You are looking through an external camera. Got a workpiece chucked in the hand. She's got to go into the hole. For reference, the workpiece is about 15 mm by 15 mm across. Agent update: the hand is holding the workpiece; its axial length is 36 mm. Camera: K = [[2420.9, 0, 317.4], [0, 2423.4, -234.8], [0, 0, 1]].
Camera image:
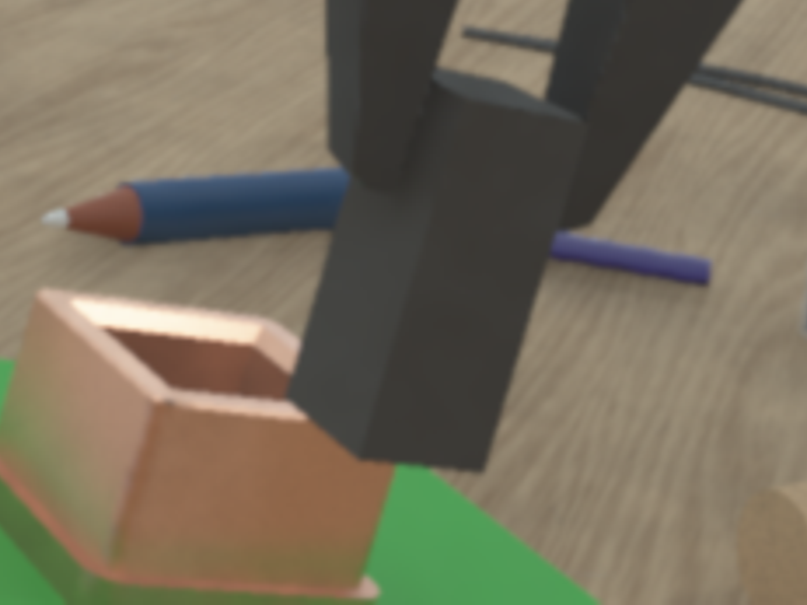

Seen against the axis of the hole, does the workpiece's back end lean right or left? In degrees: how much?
0°
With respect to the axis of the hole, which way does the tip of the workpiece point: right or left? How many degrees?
0°
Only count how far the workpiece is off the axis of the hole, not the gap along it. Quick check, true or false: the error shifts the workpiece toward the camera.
True
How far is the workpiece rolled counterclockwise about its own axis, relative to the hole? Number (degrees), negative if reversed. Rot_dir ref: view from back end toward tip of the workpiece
-1
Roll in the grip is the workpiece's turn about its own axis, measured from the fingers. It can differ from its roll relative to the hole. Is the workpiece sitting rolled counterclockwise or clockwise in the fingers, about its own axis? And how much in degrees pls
Counterclockwise, 11°
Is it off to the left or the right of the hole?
right
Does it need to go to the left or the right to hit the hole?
left
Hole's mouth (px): [219, 355]
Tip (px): [382, 436]
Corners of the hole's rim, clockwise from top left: [89, 307], [256, 329], [354, 405], [178, 385]
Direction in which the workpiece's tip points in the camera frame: [-0.28, 0.96, 0.02]
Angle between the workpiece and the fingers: 0°
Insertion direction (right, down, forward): [-0.28, 0.96, 0.02]
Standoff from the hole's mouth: 4 mm
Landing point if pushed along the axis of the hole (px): [370, 475]
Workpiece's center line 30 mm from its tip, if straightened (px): [469, 145]
